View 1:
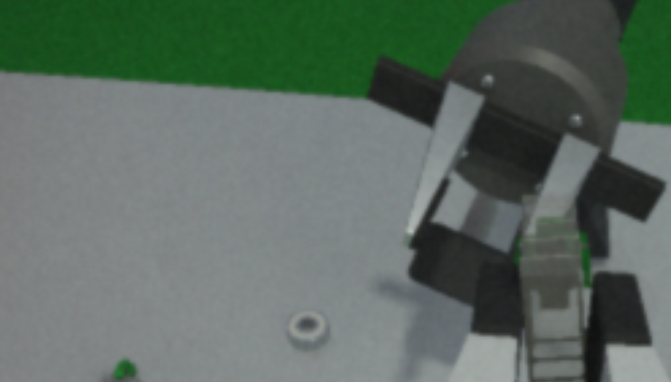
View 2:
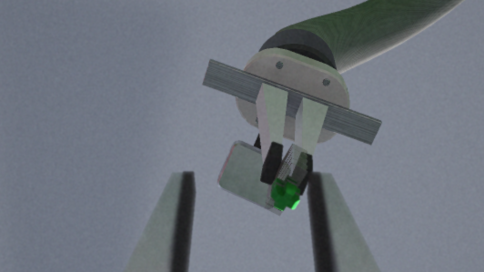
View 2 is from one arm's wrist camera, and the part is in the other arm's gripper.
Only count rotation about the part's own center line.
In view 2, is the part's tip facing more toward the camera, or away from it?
Toward
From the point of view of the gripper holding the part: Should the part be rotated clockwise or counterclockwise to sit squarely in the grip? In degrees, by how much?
Clockwise, 8.5°
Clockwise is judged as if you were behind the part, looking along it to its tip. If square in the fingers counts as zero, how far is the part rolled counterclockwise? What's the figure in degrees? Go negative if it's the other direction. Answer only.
8.5
